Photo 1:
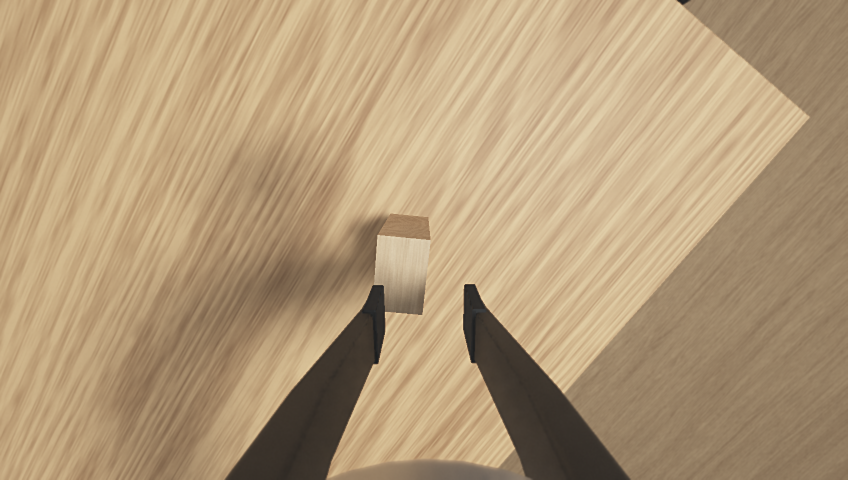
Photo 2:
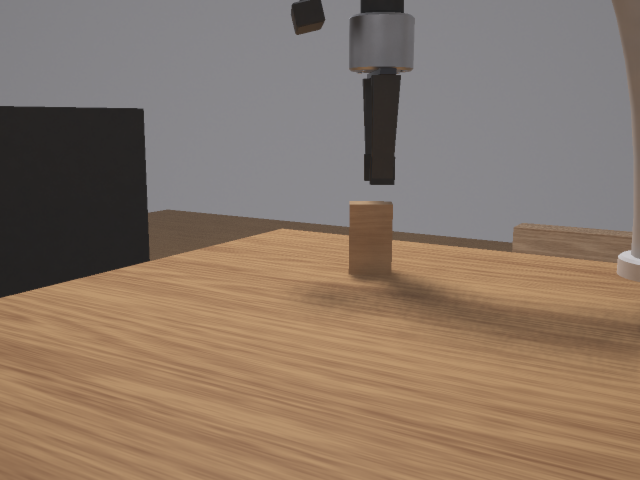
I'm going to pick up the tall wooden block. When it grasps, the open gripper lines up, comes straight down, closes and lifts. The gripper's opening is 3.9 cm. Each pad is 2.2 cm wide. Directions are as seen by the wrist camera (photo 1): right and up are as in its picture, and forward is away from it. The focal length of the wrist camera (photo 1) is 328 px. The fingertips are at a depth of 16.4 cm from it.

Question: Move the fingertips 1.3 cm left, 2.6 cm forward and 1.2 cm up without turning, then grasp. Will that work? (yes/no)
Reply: yes

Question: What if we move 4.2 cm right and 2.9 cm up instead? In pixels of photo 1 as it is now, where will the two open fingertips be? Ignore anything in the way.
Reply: [469, 249] and [548, 248]

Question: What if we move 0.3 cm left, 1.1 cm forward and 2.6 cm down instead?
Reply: [382, 352] and [455, 352]

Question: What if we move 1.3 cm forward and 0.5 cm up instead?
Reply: [387, 293] and [460, 293]

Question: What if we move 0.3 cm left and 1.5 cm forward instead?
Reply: [381, 302] and [453, 301]

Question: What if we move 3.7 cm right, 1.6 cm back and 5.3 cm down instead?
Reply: [463, 434] and [550, 433]

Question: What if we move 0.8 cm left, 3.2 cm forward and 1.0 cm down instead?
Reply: [377, 314] and [443, 313]

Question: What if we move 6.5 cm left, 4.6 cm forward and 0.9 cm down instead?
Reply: [290, 307] and [351, 306]

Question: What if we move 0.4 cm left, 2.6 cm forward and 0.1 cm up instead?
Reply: [383, 296] and [450, 296]
